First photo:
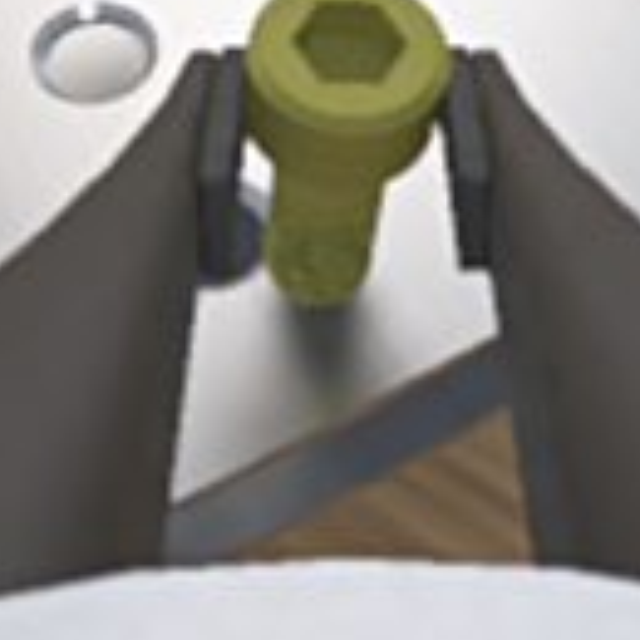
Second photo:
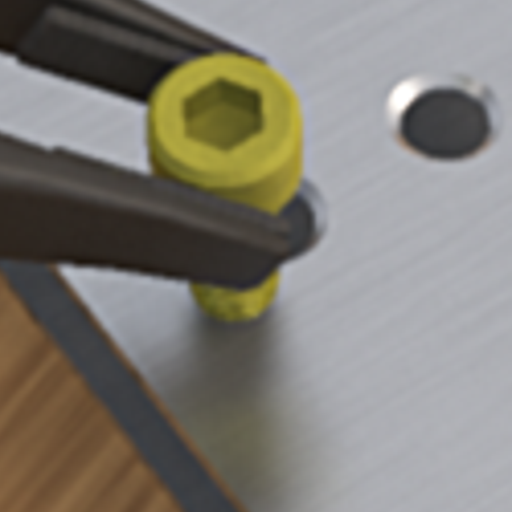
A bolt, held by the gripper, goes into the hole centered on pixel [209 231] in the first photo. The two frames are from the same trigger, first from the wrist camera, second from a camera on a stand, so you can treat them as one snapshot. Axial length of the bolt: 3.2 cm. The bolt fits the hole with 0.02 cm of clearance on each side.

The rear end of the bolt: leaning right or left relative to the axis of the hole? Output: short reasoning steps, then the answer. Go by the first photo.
Tip at (316, 258)
30 mm back along its center line: (347, 59)
If it were straight, that would be at (310, 52)
The difference has a component of 35.9 px right
At about 13.21 px/mm, that's 35.9 / 13.21 = 2.7 mm
Its rear end leans asin(2.7 / 30) = 5° that way, so its tip points left
=> Right

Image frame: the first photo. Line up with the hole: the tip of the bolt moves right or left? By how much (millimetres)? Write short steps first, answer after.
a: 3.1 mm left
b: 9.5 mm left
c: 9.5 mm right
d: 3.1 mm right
Tip at (316, 258), hole at (209, 231)
Gap along the axis ≈ 2.1 mm
Pushed straight in, it lands at (317, 271)
Its miss has a component of 104.9 px right
Scale that way ≈ 11.06 px/mm
Offset = 104.9 / 11.06 = 9.5 mm
=> b

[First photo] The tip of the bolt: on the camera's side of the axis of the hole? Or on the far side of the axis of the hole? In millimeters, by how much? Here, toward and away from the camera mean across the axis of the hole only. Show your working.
The first photo: tip at (316, 258), hole at (209, 231)
The second photo: tip at (234, 282), hole at (268, 216)
Let g be the gap along the axis, d the offset away from the first photo's camera, and s the offset to the right in the first photo
s ≈ 9.5 mm
In the first photo it looks -3.6 mm out along the axis: 0.54 g + 0.84 d - 0.04 s = -3.6
In the second photo it looks -3.8 mm across the axis (right is positive): 0.99 d + 0.13 s = -3.8
Solving: g = 1.9 mm, d = -5.1 mm
=> Camera's side, 5.1 mm

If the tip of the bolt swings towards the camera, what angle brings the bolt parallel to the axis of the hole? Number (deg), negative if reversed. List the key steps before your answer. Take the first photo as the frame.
If it were straight, the bolt would be seen about 31° from end-on
It's seen about 30° from end-on
Its rear end leans 31 - 30 = 1° towards the camera, so its tip points away from the camera
=> 1
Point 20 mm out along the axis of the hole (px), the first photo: (193, 102)
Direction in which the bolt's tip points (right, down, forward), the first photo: [-0.09, 0.63, 0.77]
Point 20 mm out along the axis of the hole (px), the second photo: (265, 100)
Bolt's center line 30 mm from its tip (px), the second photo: (223, 126)
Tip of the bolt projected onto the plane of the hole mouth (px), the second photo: (234, 293)
